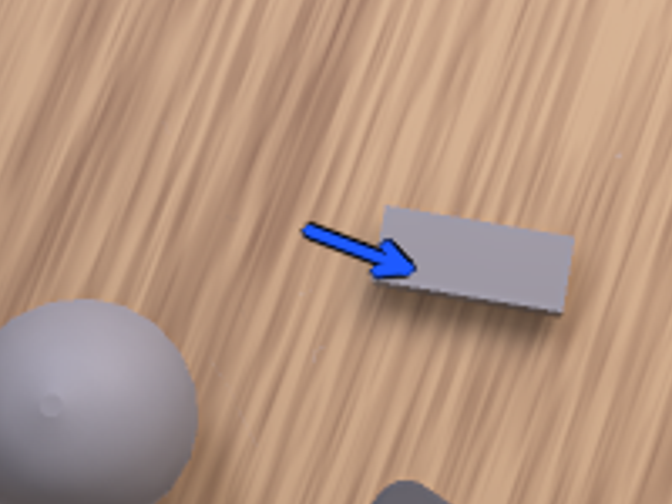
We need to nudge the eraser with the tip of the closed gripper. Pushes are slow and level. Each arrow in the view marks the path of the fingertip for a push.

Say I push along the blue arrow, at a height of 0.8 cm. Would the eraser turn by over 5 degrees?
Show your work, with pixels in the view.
The push goes from [308, 230] to [406, 268].
In the view, it goes mostly right.
The center of mass is at [474, 261].
The push's line passes below the center of mass.
Pushing right, below the center of mass, turns it counterclockwise.
Answer: Yes.
